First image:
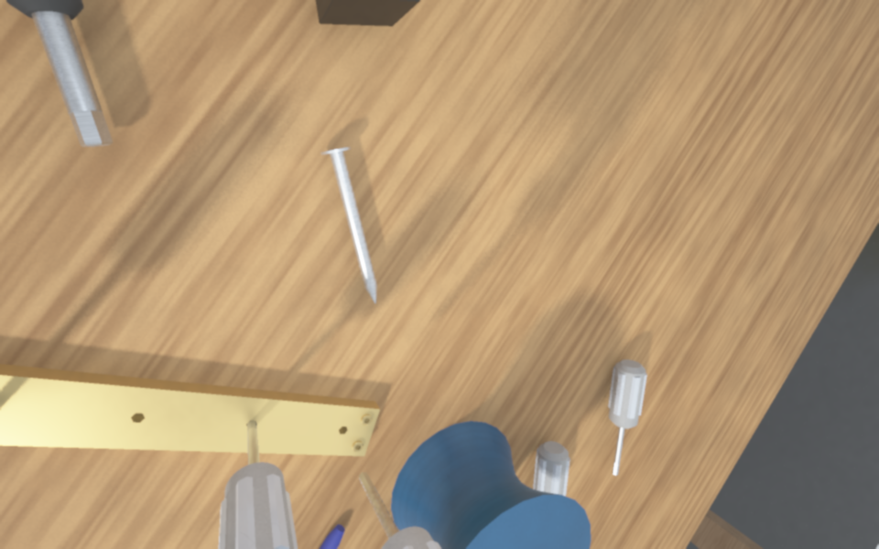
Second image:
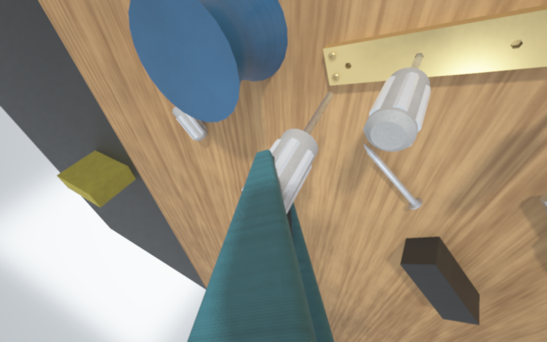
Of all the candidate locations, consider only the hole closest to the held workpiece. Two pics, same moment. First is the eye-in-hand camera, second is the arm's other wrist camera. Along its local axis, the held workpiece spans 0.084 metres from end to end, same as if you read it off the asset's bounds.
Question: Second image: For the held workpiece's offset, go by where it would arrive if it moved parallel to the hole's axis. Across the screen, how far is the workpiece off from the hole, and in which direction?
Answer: 2 mm to the right
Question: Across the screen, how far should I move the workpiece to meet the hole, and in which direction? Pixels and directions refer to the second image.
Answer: 2 mm to the left
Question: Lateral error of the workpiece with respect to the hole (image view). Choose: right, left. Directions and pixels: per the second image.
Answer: Right
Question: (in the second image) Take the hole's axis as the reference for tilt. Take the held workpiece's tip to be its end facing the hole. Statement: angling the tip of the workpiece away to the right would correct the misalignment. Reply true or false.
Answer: true
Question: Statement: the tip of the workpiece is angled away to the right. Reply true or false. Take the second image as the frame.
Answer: false
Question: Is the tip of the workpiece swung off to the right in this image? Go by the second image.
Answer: No.
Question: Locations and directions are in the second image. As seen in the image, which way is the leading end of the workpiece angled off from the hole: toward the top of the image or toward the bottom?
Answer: top
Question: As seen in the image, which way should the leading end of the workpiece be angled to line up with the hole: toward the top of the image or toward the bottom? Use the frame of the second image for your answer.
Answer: bottom
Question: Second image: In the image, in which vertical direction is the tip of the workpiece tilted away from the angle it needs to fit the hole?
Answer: Up
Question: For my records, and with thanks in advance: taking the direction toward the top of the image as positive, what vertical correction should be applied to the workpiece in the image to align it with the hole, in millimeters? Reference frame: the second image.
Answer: +2 mm
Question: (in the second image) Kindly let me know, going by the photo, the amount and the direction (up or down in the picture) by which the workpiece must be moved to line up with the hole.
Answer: Up, 2 mm
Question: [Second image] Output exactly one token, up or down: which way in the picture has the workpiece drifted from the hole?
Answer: down
